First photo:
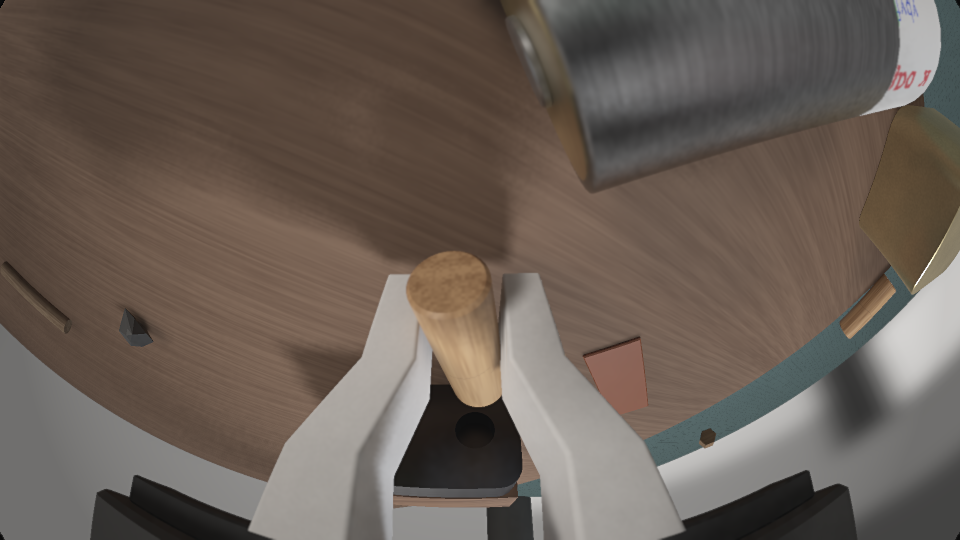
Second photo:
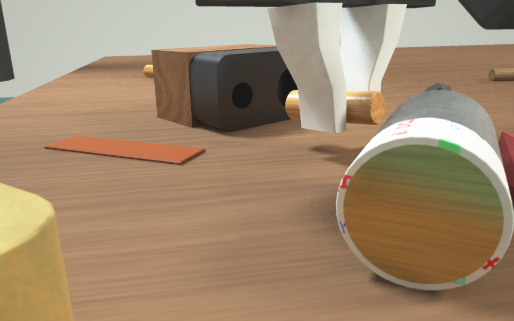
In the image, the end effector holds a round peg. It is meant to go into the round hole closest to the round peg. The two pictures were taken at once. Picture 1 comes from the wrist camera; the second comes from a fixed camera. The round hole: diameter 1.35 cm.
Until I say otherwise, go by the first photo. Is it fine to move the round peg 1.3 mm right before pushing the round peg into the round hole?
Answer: No. That move goes the wrong way. Tilt the round peg's tail end 7 degrees right and 5 degrees away from the camera, pivoting on its tip. Shift the round peg 1.3 mm left. Then guide it straight in.
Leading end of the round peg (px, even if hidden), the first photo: [479, 383]
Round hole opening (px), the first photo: [474, 429]
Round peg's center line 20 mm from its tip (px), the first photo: [467, 345]
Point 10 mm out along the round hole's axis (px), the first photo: [474, 420]
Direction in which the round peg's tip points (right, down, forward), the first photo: [0.12, 0.65, 0.75]
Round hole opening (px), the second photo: [242, 95]
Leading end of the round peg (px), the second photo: [293, 104]
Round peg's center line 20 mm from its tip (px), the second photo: [332, 106]
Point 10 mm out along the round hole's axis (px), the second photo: [255, 97]
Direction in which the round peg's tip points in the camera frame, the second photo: [-0.74, -0.12, 0.66]
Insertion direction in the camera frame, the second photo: [-0.65, -0.22, 0.72]
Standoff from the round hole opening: 37.6 mm
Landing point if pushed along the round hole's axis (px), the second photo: [240, 95]
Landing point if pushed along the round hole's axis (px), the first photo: [478, 430]
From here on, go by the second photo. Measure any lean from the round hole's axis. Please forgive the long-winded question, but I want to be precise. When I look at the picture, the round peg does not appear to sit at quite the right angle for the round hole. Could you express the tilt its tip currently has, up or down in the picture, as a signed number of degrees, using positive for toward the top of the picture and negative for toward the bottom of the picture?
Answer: -6°
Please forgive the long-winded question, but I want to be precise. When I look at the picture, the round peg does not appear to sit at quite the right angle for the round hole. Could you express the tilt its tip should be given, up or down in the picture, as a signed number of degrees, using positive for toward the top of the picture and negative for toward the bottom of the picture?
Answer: +6°
